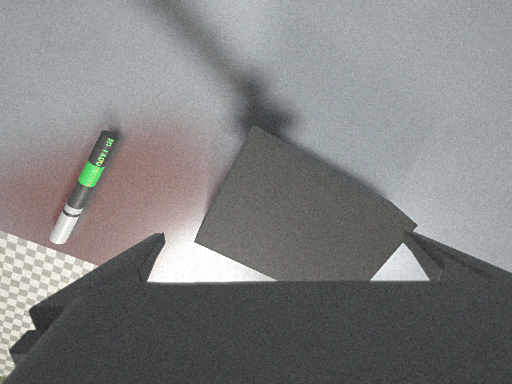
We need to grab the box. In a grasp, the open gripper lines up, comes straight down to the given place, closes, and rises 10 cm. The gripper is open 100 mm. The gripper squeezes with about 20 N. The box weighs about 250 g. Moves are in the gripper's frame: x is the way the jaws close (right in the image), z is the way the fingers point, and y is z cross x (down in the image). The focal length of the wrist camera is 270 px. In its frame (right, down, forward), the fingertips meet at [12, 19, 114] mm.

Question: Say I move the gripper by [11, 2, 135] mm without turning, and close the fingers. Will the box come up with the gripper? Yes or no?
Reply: No

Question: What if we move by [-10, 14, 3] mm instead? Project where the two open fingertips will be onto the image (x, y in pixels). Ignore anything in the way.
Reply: [149, 261] and [371, 260]

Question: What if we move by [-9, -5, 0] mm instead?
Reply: [142, 227] and [383, 226]

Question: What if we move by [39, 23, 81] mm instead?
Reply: [258, 206] and [396, 205]

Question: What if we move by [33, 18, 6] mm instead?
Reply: [245, 264] and [462, 263]
